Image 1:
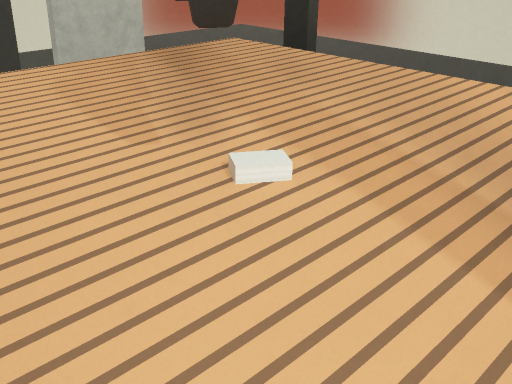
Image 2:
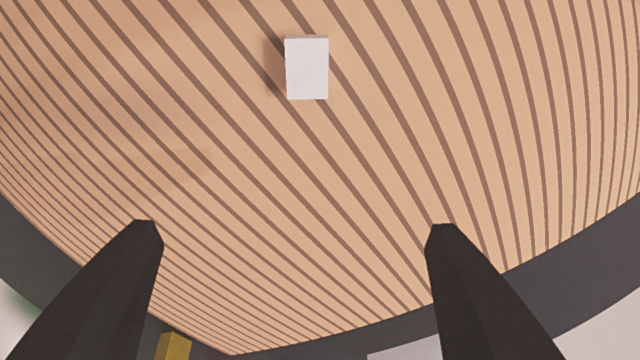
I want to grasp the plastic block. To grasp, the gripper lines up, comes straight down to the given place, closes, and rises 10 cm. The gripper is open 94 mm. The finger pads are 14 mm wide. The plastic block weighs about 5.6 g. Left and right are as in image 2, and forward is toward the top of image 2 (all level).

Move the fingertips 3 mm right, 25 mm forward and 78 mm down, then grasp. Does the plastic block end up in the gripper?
Yes
